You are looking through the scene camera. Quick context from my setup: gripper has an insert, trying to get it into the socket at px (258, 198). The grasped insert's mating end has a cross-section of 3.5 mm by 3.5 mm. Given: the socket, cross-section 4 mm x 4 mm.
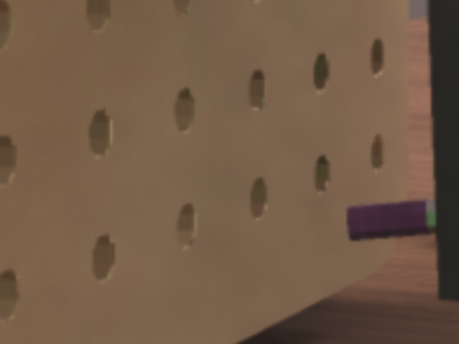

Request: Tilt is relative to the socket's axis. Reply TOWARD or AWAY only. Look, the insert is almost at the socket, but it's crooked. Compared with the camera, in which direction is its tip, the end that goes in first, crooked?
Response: TOWARD

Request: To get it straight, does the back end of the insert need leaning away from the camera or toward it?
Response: Toward the camera

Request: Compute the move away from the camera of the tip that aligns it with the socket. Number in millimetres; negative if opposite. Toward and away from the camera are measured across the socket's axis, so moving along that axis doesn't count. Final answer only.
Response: -5

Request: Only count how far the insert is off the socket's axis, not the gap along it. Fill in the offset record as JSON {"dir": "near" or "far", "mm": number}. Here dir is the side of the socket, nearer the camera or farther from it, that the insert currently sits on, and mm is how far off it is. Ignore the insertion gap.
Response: {"dir": "far", "mm": 5}

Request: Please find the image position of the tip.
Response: (349, 223)

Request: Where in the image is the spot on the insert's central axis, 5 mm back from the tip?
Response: (397, 219)

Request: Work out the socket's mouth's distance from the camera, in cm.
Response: 23.6 cm

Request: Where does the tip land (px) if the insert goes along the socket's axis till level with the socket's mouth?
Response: (275, 218)

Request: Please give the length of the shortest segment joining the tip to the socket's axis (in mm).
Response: 5
